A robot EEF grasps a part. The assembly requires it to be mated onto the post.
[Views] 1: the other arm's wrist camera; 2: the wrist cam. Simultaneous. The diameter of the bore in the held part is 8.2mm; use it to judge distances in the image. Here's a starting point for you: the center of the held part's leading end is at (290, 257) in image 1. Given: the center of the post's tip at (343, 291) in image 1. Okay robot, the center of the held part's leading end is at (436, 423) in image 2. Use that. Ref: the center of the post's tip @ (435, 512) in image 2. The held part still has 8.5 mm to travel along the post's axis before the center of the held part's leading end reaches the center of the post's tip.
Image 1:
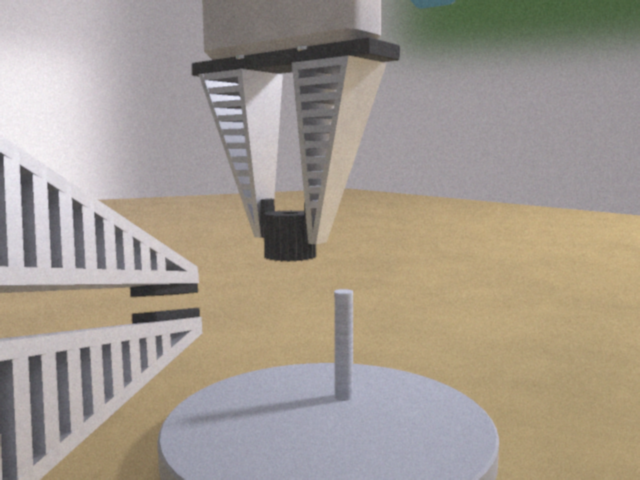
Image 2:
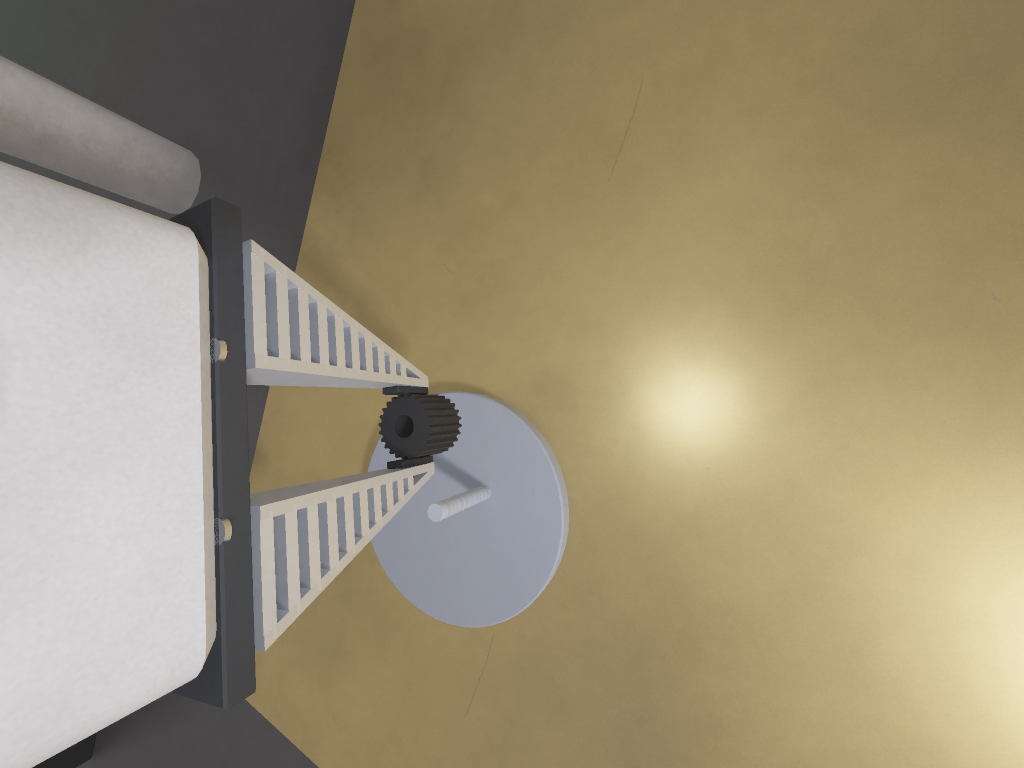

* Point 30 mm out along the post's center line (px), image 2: (384, 533)
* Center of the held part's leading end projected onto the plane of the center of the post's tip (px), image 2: (448, 423)
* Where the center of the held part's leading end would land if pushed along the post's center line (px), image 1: (290, 276)
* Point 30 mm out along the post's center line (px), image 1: (343, 214)
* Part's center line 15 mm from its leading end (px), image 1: (289, 223)
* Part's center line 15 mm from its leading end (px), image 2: (412, 425)
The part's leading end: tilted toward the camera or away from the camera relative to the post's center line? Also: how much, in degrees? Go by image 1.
Away, 0.1°
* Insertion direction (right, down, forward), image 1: [0.01, 0.99, 0.15]
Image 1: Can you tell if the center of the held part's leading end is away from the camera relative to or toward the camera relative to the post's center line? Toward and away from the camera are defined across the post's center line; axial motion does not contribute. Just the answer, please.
Away
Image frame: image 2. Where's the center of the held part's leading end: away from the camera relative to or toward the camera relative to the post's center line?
Toward
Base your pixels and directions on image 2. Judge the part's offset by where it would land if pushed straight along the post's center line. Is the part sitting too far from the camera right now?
No
